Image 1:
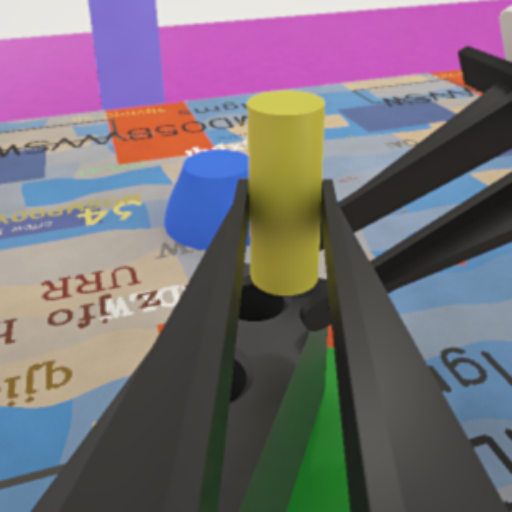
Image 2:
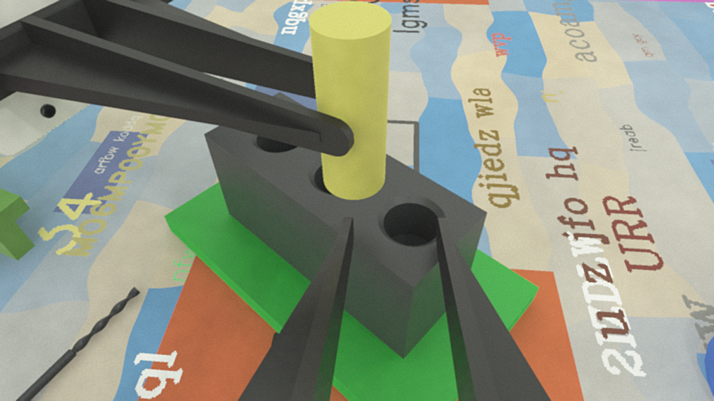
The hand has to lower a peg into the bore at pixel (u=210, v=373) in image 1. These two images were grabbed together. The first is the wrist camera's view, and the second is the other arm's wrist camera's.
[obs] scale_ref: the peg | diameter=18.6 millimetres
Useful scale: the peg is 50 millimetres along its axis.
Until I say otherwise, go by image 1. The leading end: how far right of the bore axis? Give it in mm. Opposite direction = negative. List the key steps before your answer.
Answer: Leading end at [284, 274], bore at [210, 373]
Gap along the axis ≈ 21.1 mm
Pushed straight in, it lands at [283, 334]
Its miss has a component of 73.9 px right
Scale that way ≈ 3.58 px/mm
Offset = 73.9 / 3.58 = 20.6 mm
Answer: 20.6
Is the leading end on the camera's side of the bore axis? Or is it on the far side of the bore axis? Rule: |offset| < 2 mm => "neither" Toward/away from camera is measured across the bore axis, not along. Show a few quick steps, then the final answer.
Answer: Image 1: leading end at [284, 274], bore at [210, 373]
Image 2: leading end at [354, 177], bore at [339, 172]
Let g be the gap along the axis, d the offset away from image 1's camera, and s the offset to the right in image 1
s ≈ 20.7 mm
In image 1 it looks 23.8 mm out along the axis: 0.71 g + 0.7 d - 0.06 s = 23.8
In image 2 it looks -1.6 mm out along the axis: 0.73 g - 0.29 d - 0.62 s = -1.6
Solving: g = 21.1 mm, d = 14.4 mm
Answer: Far side
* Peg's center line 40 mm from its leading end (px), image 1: [285, 140]
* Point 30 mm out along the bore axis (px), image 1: [205, 281]
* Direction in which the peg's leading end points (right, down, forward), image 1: [0.02, 0.91, 0.41]
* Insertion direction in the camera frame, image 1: [0.03, 0.91, 0.41]
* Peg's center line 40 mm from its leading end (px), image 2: [351, 58]
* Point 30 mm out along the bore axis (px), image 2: [336, 106]
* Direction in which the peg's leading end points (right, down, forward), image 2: [0.01, 0.68, 0.73]
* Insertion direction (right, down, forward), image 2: [0.01, 0.68, 0.73]
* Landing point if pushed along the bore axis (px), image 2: [355, 222]
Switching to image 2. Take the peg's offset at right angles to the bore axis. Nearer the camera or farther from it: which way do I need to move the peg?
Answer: Farther from it.
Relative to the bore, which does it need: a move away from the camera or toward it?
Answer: away
